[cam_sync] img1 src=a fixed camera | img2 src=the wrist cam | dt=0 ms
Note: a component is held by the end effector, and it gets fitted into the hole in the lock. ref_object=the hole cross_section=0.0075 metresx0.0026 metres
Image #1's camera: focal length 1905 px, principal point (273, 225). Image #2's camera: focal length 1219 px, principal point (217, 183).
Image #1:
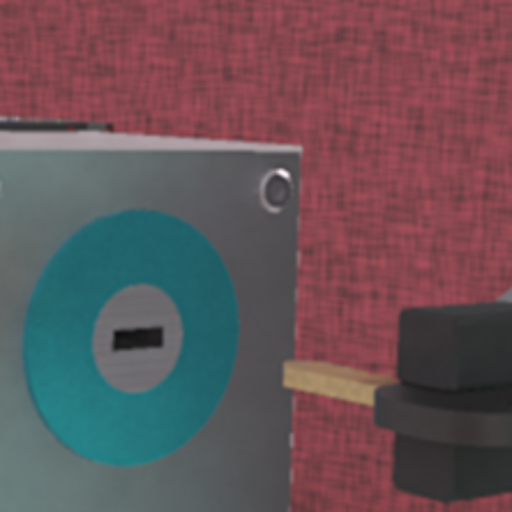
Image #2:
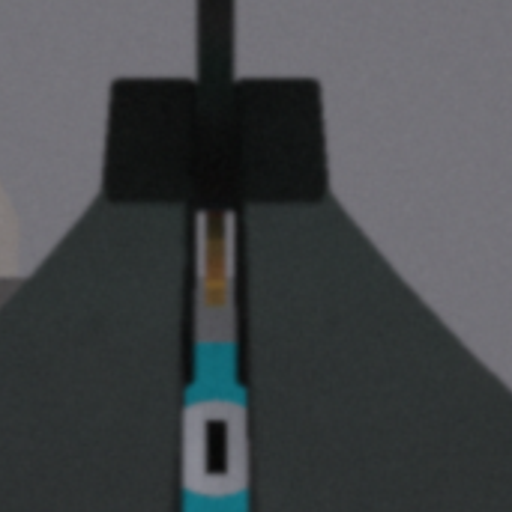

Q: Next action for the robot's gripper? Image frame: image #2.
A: It's lined up and straight, so push it straight in.
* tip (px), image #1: (291, 370)
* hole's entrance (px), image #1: (138, 338)
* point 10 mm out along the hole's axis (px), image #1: (188, 349)
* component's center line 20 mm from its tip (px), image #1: (419, 397)
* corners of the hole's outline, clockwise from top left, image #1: (112, 329), (163, 325), (163, 347), (111, 351)
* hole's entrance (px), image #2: (215, 447)
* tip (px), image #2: (215, 300)
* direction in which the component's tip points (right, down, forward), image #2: [0.00, 0.69, 0.72]
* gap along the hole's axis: 28.3 mm
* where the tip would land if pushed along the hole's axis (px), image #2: (216, 448)
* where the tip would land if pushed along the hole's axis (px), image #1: (139, 338)
